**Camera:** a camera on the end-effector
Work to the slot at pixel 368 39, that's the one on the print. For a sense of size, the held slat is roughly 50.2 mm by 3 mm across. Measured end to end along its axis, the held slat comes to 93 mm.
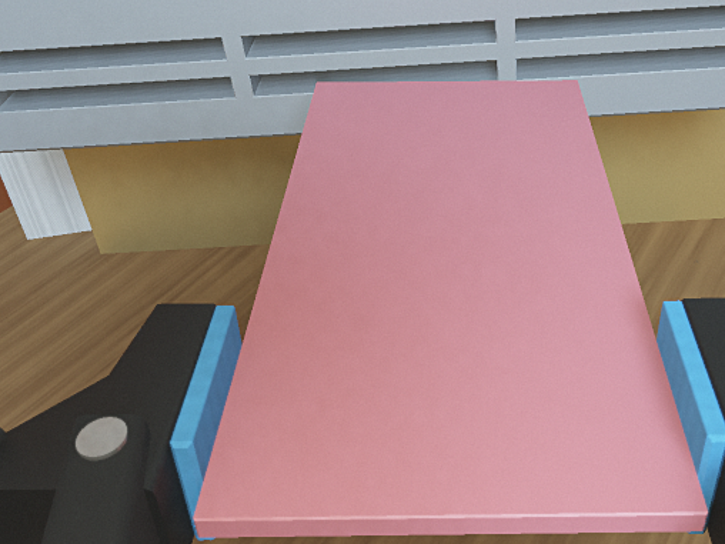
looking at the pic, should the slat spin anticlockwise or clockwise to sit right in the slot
anticlockwise
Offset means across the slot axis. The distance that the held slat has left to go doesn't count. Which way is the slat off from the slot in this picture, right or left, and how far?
Right, 16.3 mm
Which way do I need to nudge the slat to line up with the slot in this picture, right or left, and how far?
Left, 16.3 mm
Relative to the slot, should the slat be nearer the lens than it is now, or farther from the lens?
Nearer
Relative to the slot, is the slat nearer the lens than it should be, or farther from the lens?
Farther
